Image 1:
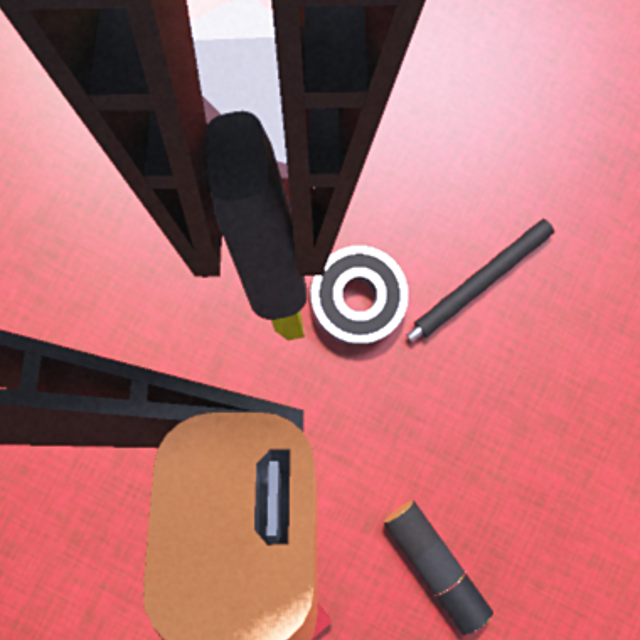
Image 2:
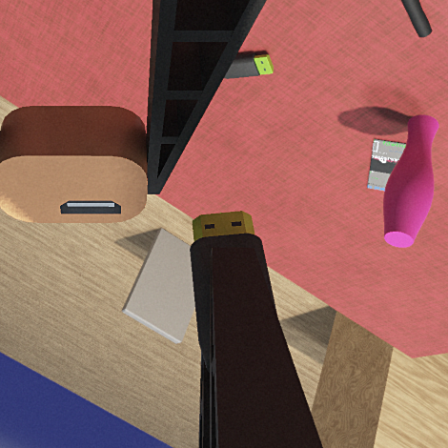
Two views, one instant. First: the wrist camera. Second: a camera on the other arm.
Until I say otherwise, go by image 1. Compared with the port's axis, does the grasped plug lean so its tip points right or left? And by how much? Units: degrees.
6° right
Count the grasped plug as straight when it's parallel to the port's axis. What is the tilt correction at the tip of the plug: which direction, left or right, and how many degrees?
Left, 6°
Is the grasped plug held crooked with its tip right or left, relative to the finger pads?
right
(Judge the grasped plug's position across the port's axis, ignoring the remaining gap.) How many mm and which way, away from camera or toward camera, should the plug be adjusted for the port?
30.6 mm toward the camera.
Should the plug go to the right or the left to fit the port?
It should go to the left.
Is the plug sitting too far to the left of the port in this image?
No
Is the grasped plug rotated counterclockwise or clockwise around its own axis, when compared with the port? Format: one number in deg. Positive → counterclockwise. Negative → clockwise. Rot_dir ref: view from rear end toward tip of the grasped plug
8
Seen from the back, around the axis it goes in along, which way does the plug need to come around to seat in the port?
Clockwise
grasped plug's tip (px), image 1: (285, 302)
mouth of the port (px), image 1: (272, 496)
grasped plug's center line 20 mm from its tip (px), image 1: (262, 234)
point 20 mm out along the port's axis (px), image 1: (262, 444)
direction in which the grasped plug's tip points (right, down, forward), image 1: [0.12, 0.49, 0.86]
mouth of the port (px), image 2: (90, 207)
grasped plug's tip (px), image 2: (221, 218)
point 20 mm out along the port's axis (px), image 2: (87, 279)
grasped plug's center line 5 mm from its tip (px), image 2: (223, 234)
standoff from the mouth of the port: 2.2 mm
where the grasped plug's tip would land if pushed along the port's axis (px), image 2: (220, 211)
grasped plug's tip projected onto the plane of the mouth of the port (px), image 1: (285, 309)
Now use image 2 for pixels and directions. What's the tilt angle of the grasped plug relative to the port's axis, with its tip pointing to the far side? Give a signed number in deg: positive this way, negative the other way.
6
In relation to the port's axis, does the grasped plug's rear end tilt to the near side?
yes
